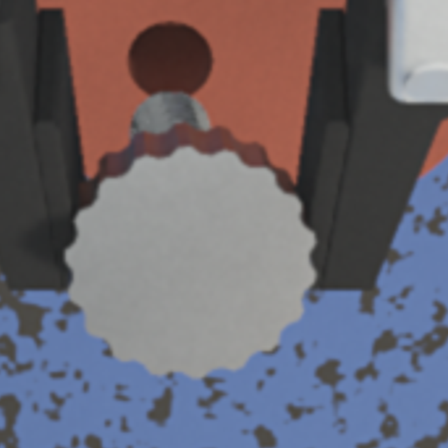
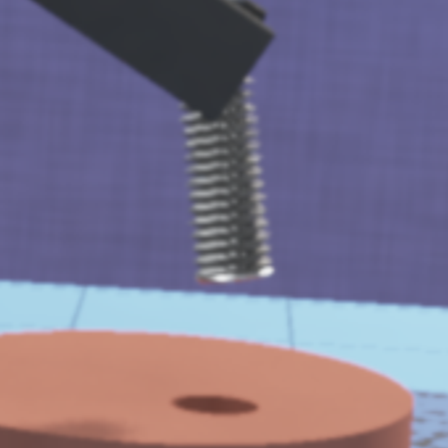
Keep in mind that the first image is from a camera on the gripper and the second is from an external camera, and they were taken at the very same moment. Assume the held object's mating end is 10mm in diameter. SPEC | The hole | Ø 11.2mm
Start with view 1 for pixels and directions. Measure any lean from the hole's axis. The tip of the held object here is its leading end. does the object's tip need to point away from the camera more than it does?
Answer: no
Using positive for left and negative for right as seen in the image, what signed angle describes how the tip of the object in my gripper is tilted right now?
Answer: 3.0°
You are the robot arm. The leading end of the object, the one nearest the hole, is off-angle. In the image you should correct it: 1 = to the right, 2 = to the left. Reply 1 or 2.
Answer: 1
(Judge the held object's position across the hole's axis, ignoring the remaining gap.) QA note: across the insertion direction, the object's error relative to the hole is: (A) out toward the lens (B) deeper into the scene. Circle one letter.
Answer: B
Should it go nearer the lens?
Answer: Yes
